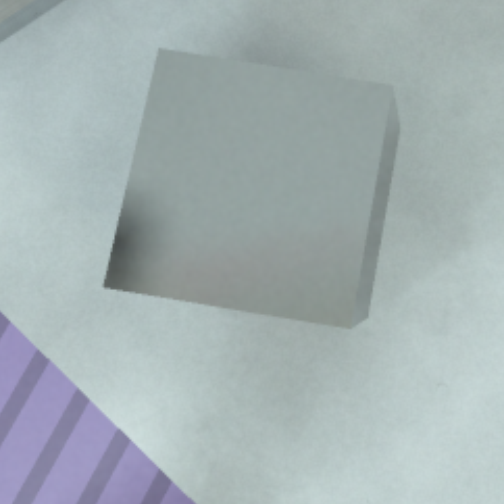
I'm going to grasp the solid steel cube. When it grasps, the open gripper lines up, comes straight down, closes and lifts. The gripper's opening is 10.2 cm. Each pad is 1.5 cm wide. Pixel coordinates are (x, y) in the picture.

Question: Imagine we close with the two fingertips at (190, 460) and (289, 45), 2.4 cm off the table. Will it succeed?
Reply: Yes.
